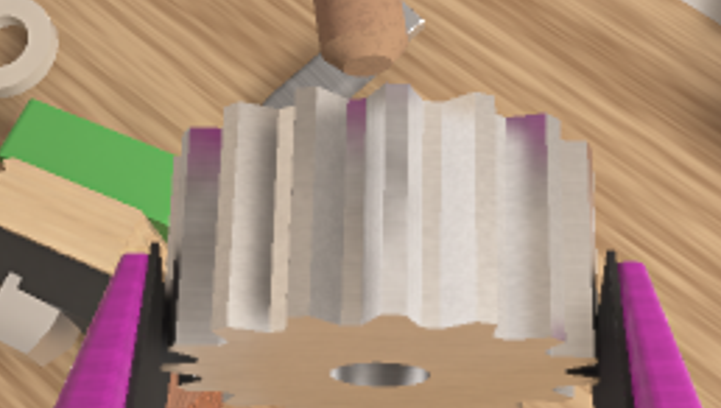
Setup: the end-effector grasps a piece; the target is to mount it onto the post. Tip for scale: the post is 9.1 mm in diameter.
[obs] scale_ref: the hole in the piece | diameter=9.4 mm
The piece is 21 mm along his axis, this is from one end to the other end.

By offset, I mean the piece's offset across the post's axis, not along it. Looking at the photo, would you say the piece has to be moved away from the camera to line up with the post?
Yes

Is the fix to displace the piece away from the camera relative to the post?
Yes

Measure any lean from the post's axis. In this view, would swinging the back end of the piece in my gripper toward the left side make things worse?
Yes

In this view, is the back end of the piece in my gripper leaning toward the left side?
Yes

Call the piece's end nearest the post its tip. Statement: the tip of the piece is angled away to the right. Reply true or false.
true
